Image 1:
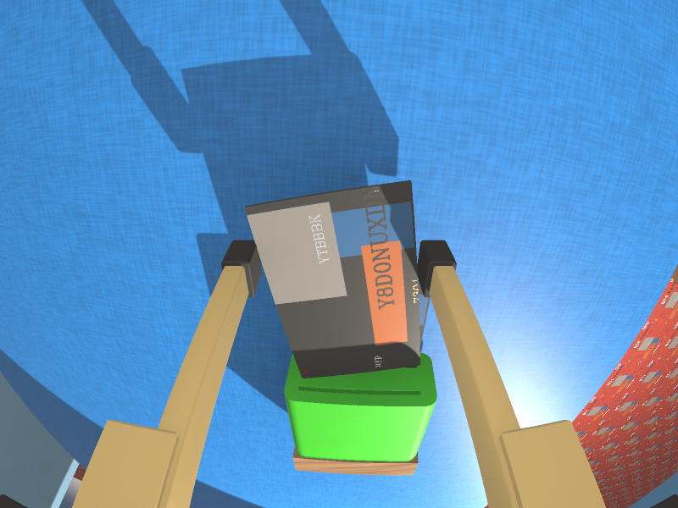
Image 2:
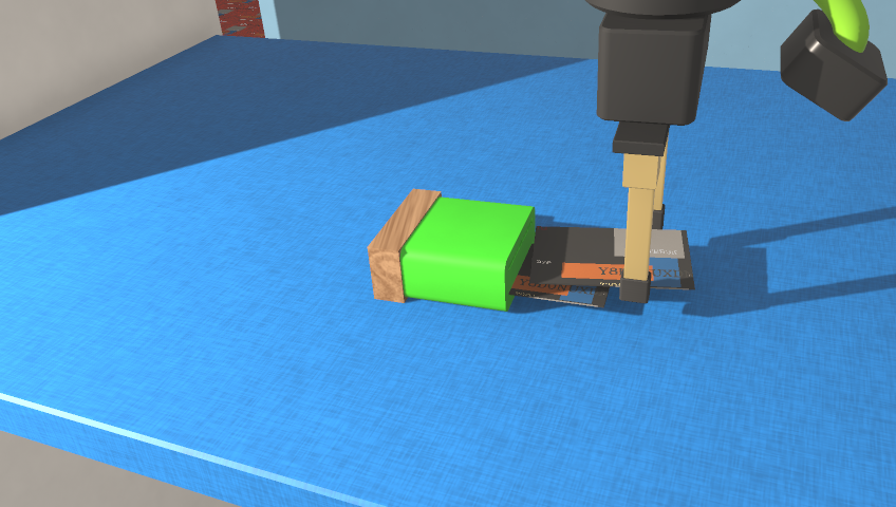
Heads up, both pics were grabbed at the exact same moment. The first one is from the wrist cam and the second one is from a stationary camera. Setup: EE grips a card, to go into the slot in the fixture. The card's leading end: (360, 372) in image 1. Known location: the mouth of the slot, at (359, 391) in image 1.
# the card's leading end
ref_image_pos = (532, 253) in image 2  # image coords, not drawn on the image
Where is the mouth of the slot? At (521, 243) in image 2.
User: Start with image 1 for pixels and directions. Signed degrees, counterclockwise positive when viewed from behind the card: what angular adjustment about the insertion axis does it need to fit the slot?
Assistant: -4

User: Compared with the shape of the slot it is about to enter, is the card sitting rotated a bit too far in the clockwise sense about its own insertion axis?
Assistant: No

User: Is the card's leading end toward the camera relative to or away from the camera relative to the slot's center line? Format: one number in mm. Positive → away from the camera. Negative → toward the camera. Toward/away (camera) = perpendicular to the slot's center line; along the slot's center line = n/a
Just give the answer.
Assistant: 5.9

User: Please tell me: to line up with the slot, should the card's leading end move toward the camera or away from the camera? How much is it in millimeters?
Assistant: Toward, 5.9 mm

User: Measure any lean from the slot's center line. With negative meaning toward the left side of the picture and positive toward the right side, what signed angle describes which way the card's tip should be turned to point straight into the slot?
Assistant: -9°
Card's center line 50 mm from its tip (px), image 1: (343, 284)
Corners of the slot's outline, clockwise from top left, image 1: (299, 385), (419, 390), (419, 394), (299, 389)
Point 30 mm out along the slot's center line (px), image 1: (362, 347)
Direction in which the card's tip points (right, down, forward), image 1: [0.16, 0.85, 0.51]
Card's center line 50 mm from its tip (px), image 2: (623, 256)
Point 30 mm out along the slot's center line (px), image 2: (573, 249)
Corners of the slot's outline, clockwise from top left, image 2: (532, 218), (532, 221), (508, 270), (508, 267)
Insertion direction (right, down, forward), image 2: [-0.95, -0.12, 0.30]
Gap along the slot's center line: 6.7 mm
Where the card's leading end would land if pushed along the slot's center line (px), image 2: (521, 252)
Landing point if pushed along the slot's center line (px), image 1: (360, 381)
